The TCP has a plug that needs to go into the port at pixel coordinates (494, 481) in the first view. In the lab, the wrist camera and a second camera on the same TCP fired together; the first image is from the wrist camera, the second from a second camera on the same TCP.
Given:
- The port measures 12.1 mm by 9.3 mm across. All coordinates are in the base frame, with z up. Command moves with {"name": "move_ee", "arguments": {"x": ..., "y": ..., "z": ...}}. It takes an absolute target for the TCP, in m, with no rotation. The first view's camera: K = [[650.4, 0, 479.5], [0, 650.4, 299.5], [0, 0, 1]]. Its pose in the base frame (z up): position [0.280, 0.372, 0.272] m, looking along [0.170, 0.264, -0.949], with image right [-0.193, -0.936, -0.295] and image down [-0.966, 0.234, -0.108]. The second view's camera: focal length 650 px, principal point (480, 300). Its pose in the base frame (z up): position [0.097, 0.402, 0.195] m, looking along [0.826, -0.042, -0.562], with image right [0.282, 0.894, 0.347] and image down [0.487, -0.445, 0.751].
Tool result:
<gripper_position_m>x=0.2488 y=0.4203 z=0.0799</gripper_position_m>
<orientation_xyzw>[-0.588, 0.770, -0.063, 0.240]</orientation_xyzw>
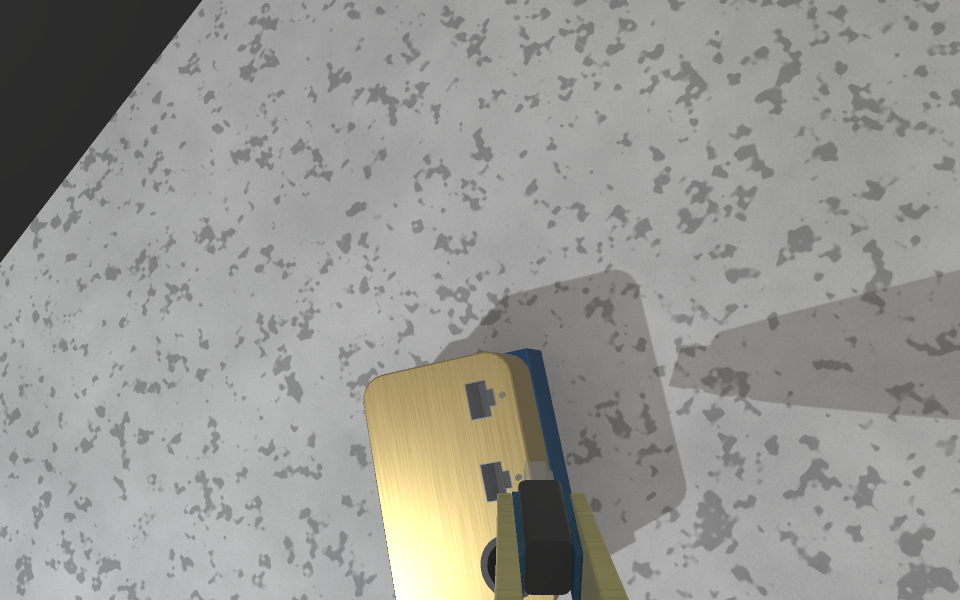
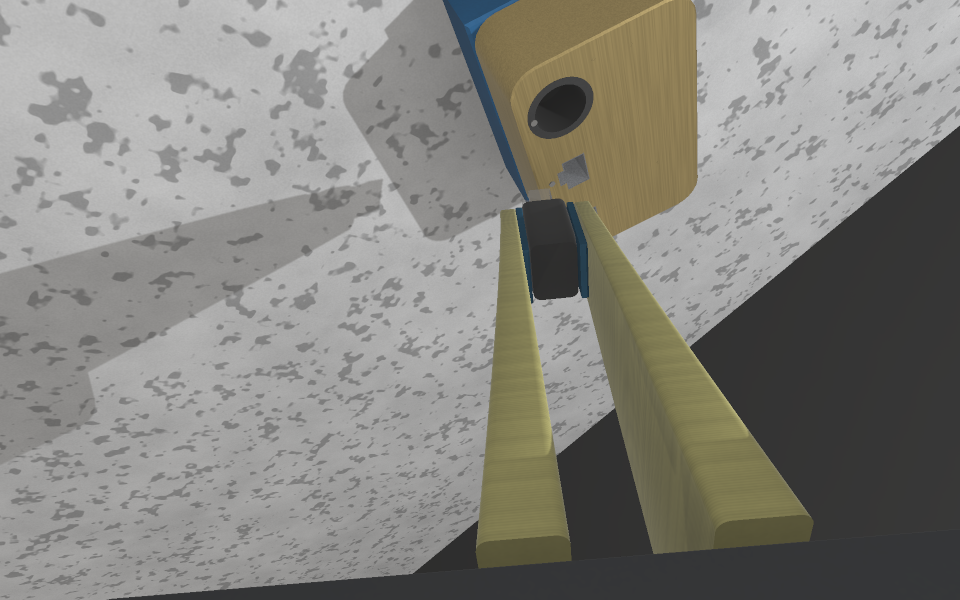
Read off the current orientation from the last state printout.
[-0.588, 0.770, -0.063, 0.240]
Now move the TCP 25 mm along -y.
{"name": "move_ee", "arguments": {"x": 0.2488, "y": 0.3953, "z": 0.0799}}
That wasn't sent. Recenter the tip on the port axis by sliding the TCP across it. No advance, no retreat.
{"name": "move_ee", "arguments": {"x": 0.2488, "y": 0.4358, "z": 0.0799}}
